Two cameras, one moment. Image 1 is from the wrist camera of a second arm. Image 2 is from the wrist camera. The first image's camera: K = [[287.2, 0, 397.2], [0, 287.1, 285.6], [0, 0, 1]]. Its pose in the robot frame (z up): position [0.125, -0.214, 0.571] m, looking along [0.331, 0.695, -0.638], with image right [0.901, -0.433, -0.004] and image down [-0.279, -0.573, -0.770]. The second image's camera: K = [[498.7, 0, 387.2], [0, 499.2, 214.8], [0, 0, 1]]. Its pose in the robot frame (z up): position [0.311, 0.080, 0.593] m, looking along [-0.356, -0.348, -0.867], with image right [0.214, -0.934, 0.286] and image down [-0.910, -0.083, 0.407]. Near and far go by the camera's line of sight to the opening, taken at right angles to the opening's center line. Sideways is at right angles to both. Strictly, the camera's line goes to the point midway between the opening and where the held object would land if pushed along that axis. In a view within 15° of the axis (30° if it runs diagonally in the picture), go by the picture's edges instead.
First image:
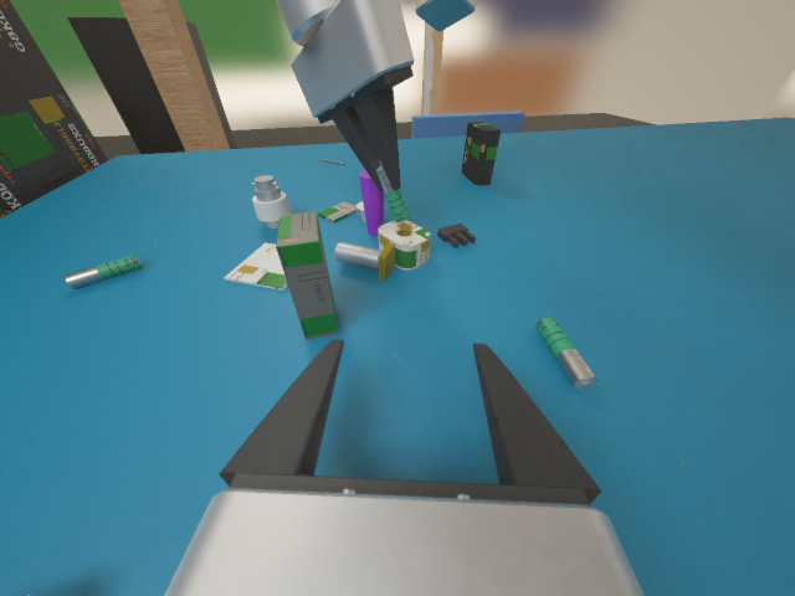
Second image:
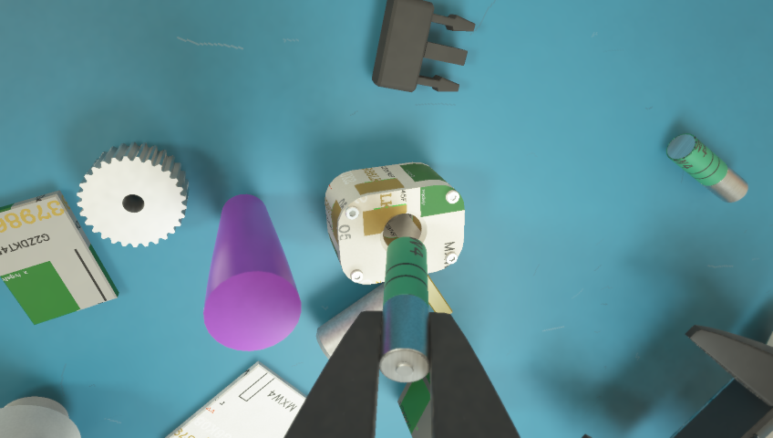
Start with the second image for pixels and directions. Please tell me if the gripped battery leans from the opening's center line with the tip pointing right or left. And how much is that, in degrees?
Right, 21 deg

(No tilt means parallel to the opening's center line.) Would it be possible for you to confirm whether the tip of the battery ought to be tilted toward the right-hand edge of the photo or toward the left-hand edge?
It ought to be tilted toward the left-hand edge.

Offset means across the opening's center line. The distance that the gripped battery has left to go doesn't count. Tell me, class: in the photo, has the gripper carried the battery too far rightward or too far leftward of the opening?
It has carried it too far leftward.

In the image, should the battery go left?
No
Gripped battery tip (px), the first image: (402, 219)
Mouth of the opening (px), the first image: (404, 231)
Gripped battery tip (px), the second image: (406, 252)
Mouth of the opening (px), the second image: (403, 233)
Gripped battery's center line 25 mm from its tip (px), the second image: (405, 302)
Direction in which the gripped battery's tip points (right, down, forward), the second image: [0.04, -0.57, 0.82]
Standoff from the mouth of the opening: 12 mm
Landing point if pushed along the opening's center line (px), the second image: (396, 237)
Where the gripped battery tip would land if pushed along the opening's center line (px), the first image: (402, 230)
